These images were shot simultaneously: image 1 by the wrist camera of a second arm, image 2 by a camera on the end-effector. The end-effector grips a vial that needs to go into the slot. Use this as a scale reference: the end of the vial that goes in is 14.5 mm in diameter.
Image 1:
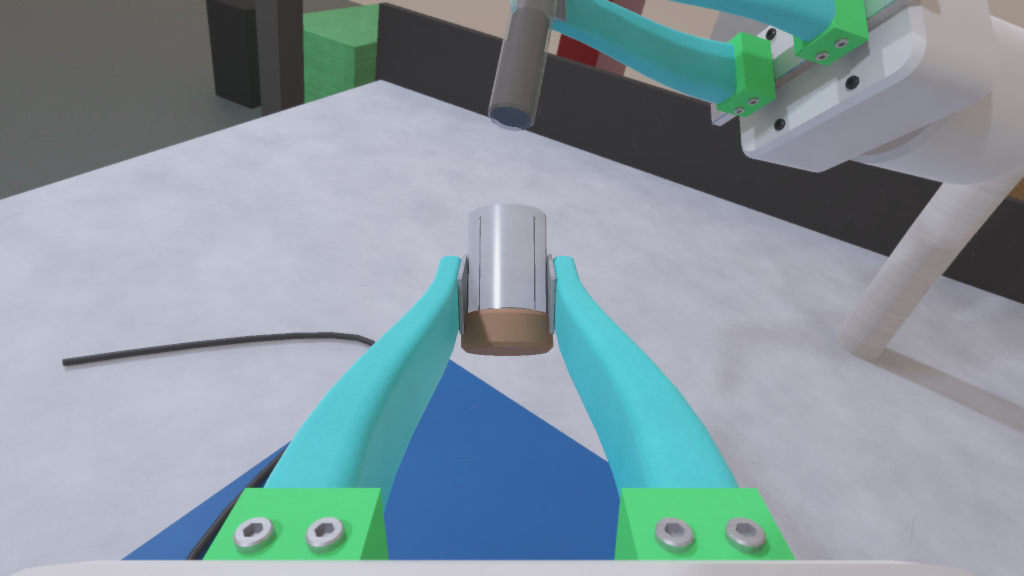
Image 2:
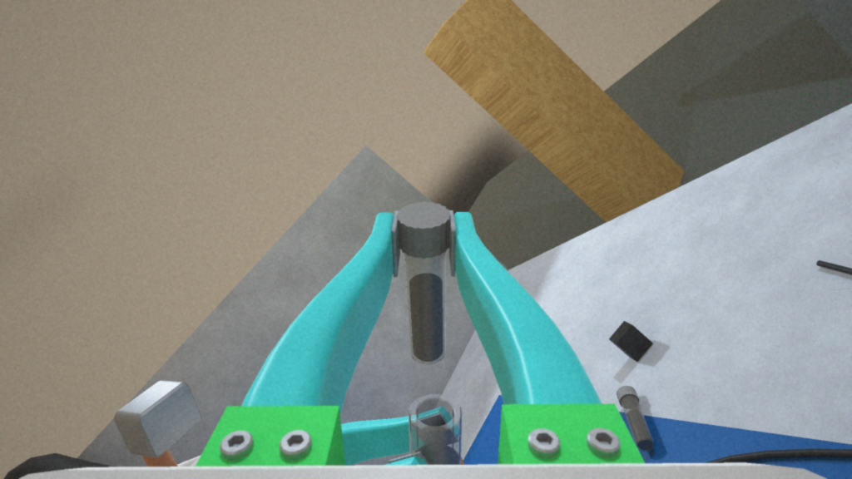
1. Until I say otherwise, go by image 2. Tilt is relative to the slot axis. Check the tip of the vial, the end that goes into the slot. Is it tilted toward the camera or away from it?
Away from it

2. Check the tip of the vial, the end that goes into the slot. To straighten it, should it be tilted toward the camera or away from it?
Toward the camera

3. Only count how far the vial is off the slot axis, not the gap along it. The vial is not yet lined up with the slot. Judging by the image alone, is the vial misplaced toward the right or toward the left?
Toward the left
